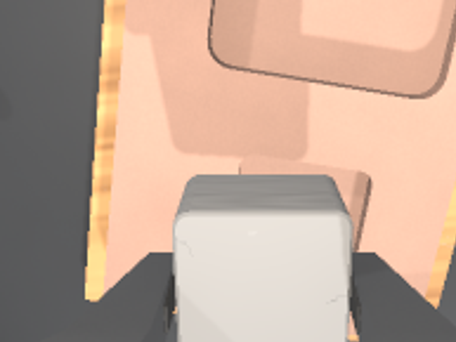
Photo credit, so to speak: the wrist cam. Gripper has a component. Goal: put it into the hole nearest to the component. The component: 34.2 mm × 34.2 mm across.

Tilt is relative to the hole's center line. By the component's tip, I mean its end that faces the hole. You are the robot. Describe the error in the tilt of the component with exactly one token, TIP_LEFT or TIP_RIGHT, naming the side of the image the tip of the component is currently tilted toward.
TIP_LEFT
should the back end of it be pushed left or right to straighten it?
left
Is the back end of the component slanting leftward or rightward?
It slants rightward.
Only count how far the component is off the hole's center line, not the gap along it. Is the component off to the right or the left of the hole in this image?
The left
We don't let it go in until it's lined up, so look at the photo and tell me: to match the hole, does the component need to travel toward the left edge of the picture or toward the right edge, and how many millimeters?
Toward the right edge, 9 mm
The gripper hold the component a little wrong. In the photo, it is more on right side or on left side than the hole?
Left side
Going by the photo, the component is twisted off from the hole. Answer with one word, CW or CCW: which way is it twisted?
CCW
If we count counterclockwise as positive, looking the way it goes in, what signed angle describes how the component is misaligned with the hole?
9°
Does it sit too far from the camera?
No.
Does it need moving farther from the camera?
Yes.
